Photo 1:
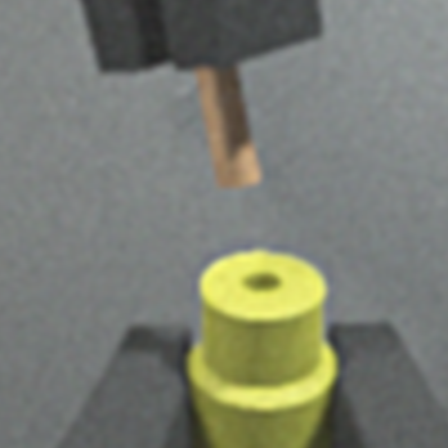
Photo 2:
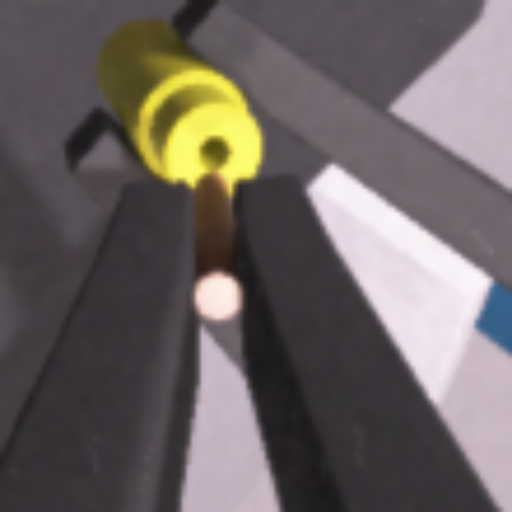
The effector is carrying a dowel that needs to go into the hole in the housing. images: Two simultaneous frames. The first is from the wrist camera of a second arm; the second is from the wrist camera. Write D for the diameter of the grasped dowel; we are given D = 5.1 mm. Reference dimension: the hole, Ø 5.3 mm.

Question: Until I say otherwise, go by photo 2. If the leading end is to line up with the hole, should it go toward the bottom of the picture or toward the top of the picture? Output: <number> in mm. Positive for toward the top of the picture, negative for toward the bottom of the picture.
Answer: 0.2
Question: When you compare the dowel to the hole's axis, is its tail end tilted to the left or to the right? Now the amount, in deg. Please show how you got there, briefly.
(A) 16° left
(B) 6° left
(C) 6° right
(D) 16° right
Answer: Leading end at [212, 189]
20 mm back along its center line: [215, 257]
If it were straight, that would be at [261, 254]
The difference has a component of 43.7 px to the left
At about 7.99 px/mm, that's 43.7 / 7.99 = 5.5 mm
Its tail end leans asin(5.5 / 20) = 16° that way, so its leading end points to the right
Final answer: A
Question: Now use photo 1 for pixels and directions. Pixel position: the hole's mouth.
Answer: [262, 282]
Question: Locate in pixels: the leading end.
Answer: [238, 182]
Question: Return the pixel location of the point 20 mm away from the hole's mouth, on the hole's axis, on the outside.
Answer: [263, 123]
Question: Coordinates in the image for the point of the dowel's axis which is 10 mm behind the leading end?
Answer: [222, 99]
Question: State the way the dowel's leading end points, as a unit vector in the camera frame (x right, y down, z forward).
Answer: [0.19, 0.98, 0.05]
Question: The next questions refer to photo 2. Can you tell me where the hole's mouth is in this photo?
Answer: [214, 153]
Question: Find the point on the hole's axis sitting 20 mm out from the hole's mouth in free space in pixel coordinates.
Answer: [260, 210]
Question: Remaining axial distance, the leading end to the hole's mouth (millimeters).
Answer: 11.5 mm
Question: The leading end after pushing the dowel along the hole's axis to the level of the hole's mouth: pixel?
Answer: [188, 157]
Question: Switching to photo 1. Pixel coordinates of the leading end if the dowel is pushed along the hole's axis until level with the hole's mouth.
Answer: [238, 270]
